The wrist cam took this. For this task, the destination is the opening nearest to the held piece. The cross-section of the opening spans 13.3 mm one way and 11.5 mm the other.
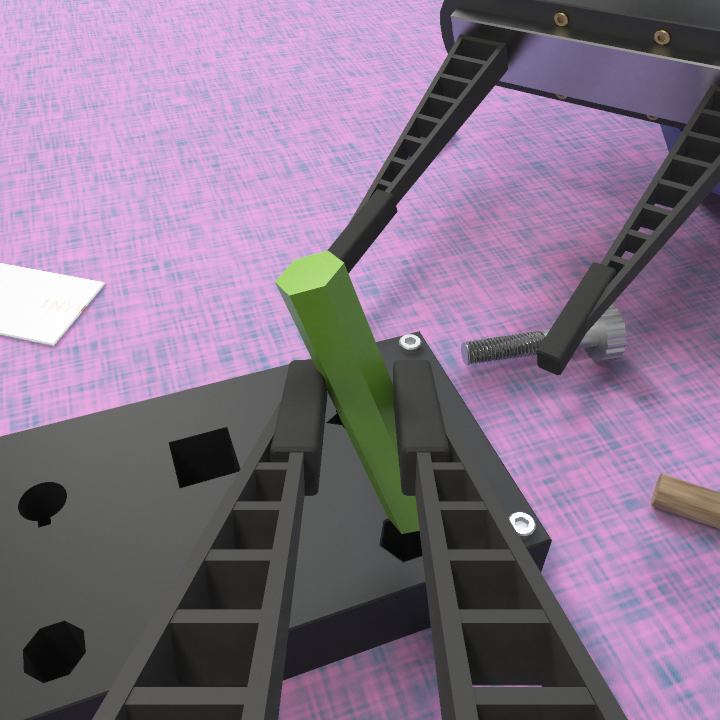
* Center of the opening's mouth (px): (406, 536)
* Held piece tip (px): (414, 511)
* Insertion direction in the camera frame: [0.00, 0.71, 0.70]
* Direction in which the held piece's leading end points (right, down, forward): [0.31, 0.73, 0.61]

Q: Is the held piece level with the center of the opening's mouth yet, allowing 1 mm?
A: No
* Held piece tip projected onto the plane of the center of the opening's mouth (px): (409, 559)
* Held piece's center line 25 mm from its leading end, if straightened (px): (421, 436)

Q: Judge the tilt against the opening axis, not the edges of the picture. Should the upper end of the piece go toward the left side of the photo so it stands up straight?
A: No

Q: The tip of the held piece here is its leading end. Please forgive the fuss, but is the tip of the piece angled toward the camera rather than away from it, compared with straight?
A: Yes

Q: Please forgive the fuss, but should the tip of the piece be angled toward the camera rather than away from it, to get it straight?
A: No

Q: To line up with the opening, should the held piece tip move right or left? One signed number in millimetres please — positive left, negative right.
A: +1.1

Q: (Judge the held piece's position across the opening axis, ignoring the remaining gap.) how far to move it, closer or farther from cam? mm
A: farther, 6.1 mm

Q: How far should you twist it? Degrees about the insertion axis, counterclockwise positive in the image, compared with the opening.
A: +20
